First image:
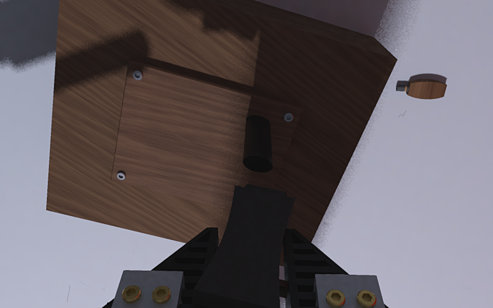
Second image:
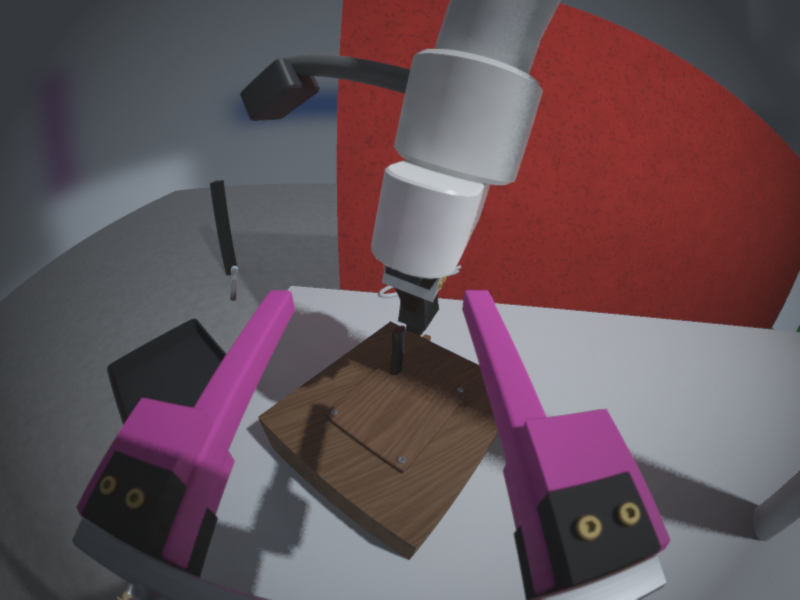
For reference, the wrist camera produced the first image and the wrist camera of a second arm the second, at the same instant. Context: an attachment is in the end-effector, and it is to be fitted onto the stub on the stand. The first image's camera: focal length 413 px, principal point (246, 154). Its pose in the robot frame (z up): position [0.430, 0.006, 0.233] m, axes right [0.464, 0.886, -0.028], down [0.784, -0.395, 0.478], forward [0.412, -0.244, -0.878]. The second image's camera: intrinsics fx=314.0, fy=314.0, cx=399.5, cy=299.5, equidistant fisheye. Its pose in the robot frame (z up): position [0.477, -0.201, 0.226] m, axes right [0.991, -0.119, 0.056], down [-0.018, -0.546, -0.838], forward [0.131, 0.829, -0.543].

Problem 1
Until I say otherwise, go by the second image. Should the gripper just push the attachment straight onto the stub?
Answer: Not yet. Swing the attachment's rear end 4° right and 8° away from the camera, pivoting on its leading end. Twist it 8° clockwise, as seen from its rear end. Move the attachment 0.0132 m left and 0.0008 m away from the camera. Then push it straight on.
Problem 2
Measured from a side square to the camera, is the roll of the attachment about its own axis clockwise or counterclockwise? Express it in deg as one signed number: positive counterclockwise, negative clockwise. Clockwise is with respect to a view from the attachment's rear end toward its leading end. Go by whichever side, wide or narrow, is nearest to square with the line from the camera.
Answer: -25
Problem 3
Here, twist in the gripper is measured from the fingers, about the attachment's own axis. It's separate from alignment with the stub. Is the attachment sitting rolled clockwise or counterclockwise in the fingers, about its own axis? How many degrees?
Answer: clockwise, 8°
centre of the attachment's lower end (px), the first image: (264, 199)
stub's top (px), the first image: (257, 164)
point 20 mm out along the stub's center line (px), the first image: (257, 192)
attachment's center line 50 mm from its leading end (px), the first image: (241, 289)
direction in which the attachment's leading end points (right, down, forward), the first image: [0.18, -0.44, 0.88]
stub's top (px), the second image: (399, 329)
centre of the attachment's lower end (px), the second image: (418, 325)
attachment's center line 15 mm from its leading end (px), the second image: (419, 309)
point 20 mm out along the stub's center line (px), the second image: (400, 306)
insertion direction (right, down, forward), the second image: [-0.06, 0.84, 0.54]
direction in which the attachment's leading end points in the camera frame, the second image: [0.03, 0.76, 0.65]
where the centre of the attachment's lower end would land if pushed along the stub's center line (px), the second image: (418, 332)
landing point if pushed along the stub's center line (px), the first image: (264, 191)
